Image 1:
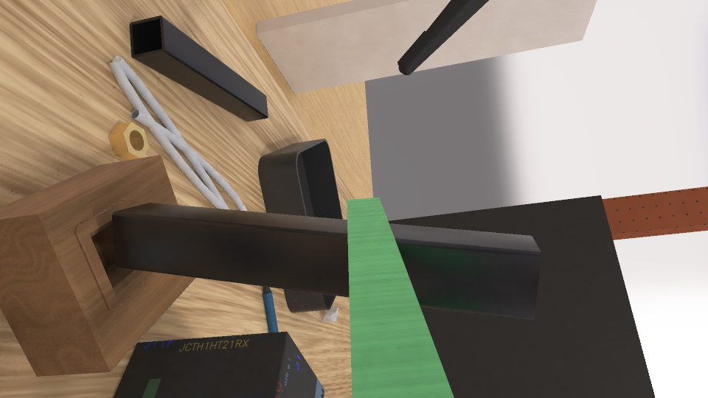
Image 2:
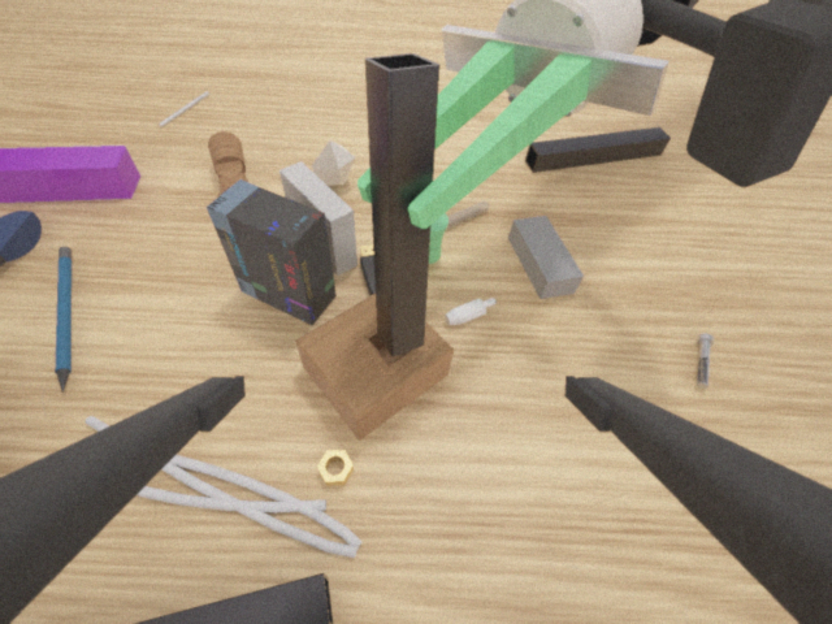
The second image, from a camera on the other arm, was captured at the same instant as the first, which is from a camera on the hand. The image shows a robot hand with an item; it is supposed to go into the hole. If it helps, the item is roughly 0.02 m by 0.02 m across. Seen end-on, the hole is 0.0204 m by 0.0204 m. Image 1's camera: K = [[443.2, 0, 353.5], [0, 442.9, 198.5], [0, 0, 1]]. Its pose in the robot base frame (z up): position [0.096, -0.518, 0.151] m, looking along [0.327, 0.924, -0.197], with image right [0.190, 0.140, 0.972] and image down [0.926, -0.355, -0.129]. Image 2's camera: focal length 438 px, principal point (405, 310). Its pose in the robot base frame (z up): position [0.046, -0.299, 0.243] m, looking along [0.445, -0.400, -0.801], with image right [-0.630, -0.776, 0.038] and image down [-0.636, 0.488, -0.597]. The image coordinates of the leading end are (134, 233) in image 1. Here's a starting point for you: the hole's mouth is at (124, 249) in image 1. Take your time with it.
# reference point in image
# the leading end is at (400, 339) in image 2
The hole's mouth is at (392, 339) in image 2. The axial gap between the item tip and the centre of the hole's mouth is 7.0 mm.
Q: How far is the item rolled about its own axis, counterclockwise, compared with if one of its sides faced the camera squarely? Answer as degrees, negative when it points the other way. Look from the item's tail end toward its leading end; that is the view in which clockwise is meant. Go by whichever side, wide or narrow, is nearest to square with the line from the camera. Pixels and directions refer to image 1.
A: 18

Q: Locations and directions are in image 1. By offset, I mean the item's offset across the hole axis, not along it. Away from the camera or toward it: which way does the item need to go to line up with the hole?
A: away

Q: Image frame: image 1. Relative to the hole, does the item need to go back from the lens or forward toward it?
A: Back from the lens, 3 mm.

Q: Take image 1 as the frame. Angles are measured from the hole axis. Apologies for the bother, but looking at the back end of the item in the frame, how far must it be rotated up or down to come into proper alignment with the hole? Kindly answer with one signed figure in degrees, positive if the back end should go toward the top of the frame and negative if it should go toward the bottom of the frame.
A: +12°

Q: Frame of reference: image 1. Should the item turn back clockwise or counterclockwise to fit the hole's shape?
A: counterclockwise

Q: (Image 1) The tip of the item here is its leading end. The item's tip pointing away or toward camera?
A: away

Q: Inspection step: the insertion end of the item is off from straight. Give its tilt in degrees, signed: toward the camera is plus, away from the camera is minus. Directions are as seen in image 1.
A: -2°

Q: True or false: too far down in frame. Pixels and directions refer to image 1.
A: False

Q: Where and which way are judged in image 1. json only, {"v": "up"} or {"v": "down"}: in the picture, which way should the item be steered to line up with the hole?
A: {"v": "down"}

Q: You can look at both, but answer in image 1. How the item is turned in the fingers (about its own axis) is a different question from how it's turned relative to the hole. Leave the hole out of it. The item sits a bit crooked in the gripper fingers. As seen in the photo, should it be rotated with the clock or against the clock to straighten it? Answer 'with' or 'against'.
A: against

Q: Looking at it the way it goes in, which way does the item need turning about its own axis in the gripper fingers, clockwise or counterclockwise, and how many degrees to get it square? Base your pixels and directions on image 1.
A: 20° counterclockwise

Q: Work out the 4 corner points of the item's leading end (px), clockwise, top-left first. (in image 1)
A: (111, 212), (152, 201), (154, 252), (115, 268)

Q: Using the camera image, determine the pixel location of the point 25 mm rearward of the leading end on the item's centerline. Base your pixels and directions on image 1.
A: (195, 240)

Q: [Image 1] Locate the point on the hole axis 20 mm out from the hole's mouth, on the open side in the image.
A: (172, 243)

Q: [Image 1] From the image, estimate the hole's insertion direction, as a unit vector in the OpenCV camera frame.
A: [-0.97, 0.13, 0.20]

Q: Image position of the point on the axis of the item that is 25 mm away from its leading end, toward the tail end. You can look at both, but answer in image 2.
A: (400, 305)

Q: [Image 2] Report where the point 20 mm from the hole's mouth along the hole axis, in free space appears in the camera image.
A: (393, 319)

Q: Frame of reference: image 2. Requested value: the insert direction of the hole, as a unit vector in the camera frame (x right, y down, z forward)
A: [-0.04, 0.60, 0.80]

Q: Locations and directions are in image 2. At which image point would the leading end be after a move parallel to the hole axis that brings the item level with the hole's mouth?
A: (400, 346)

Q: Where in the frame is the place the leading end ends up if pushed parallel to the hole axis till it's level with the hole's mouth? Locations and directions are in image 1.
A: (118, 235)
